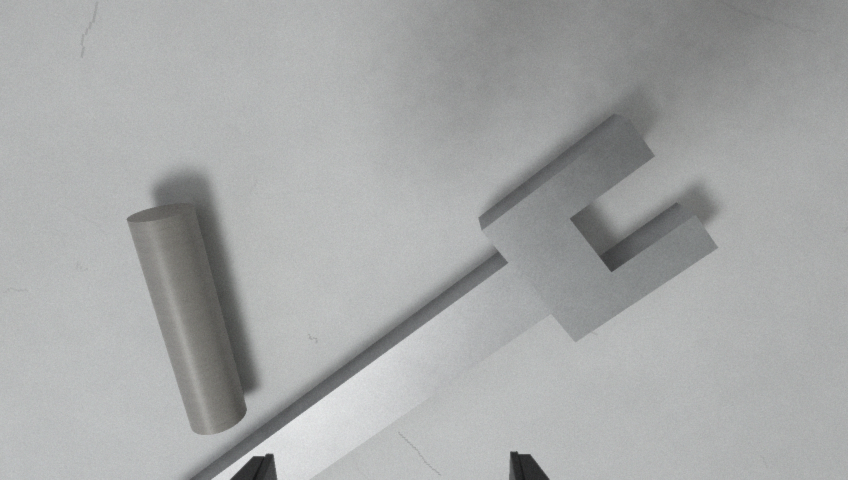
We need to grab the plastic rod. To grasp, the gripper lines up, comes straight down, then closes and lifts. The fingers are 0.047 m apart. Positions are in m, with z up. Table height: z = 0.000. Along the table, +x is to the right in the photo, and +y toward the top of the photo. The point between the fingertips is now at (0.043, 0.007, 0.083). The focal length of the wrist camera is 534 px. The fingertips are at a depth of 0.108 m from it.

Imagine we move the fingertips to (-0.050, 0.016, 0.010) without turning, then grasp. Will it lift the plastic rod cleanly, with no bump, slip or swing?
No

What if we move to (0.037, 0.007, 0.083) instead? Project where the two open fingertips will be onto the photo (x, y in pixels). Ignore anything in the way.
(249, 475) and (480, 474)

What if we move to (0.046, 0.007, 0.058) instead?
(318, 401) and (509, 399)

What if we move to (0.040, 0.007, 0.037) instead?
(313, 353) and (478, 351)
